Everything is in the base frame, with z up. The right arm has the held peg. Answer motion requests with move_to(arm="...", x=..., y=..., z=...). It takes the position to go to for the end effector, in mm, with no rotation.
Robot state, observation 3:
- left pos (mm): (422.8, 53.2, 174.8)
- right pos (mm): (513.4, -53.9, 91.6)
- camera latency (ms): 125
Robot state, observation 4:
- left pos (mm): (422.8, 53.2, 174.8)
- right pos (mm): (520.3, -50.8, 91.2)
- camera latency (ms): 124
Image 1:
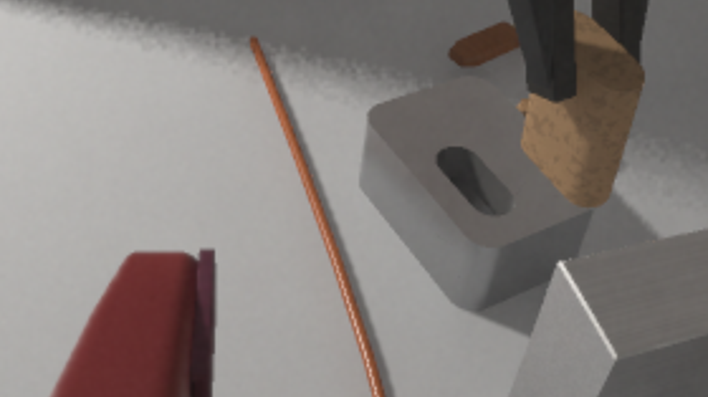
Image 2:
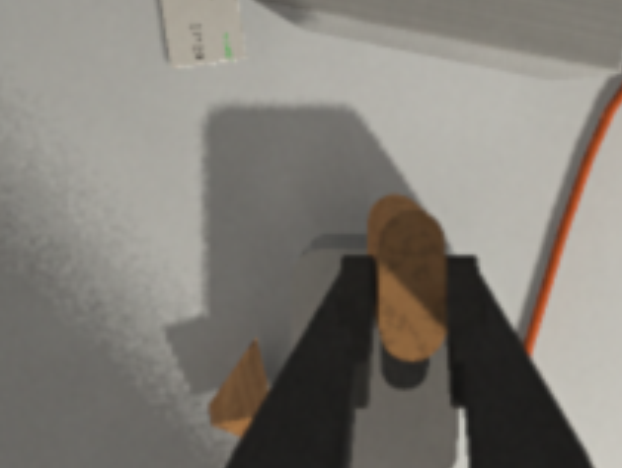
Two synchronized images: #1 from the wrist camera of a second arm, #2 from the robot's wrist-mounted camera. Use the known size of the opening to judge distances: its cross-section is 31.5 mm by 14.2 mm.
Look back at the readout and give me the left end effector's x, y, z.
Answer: (422.8, 53.2, 174.8)
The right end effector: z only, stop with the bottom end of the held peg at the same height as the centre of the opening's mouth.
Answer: move_to(arm="right", x=520.3, y=-50.8, z=60.1)
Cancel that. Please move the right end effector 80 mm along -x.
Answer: move_to(arm="right", x=440.3, y=-50.8, z=91.2)
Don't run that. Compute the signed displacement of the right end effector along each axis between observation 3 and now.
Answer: (6.9, 3.1, -0.4)
